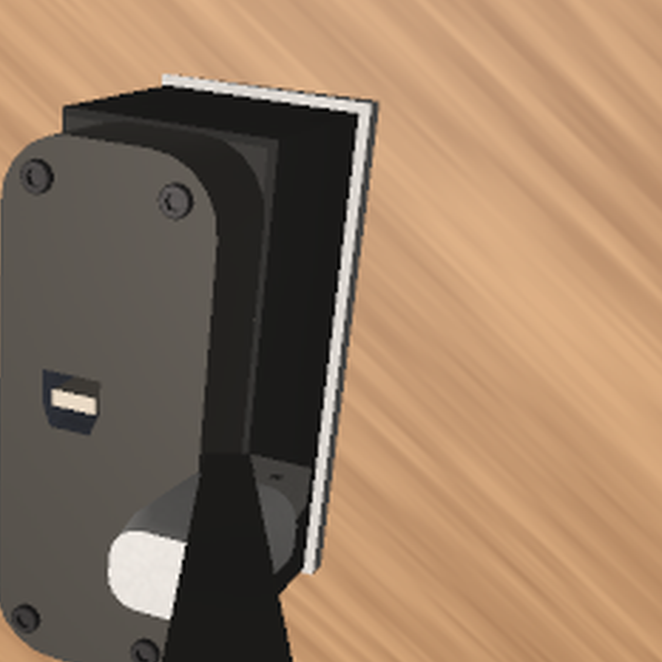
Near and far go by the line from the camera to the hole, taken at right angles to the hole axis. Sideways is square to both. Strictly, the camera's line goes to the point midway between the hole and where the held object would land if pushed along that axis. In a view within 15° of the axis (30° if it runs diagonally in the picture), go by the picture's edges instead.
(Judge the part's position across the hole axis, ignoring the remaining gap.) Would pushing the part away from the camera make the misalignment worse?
No

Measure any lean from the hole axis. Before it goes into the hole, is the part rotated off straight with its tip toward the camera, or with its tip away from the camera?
It's rotated with its tip away from the camera.

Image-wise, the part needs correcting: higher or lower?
Higher

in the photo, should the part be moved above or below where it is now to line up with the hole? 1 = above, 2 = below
1

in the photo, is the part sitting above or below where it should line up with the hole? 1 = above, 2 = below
2

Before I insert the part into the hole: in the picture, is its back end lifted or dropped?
Lifted
